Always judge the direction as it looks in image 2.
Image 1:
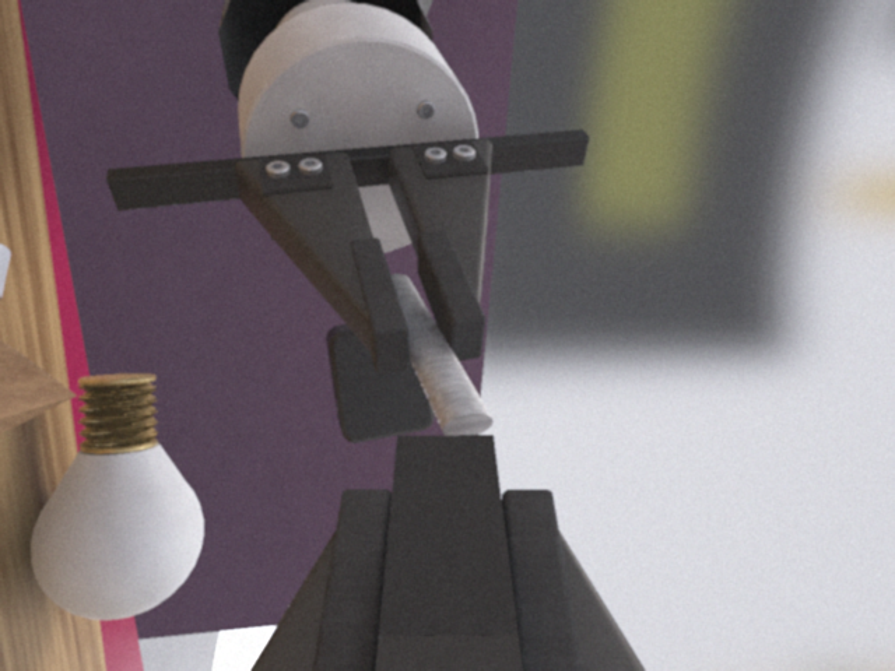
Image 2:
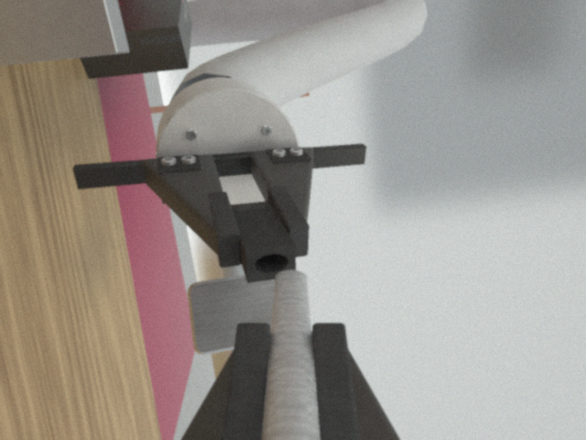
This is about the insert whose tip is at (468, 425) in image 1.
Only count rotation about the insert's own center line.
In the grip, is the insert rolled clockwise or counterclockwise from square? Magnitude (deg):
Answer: 0.0°
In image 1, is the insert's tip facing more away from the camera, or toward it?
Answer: toward
